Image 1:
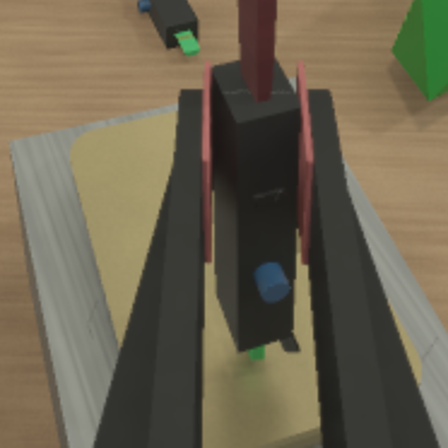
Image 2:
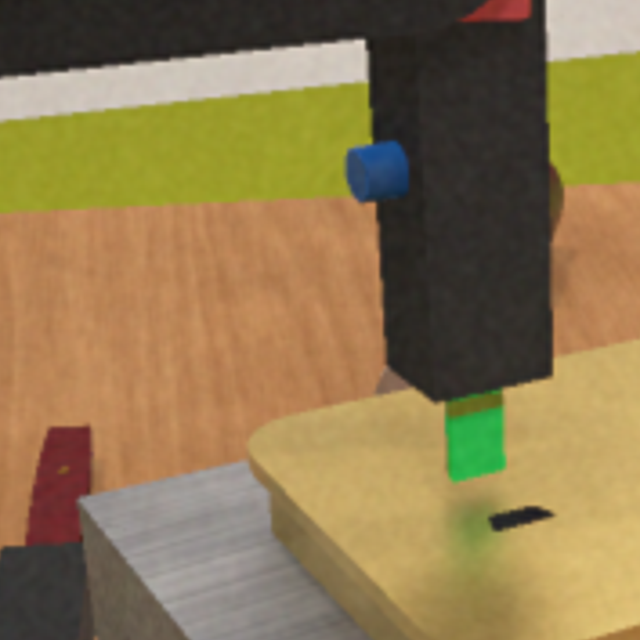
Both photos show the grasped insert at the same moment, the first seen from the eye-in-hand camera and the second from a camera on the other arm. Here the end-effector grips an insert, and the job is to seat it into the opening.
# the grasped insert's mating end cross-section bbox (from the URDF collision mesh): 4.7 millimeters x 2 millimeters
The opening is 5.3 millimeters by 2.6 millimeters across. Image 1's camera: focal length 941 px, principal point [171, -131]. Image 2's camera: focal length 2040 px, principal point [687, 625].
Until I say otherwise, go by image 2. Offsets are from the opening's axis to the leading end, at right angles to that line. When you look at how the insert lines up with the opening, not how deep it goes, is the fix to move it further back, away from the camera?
No
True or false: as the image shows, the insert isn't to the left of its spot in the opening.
False
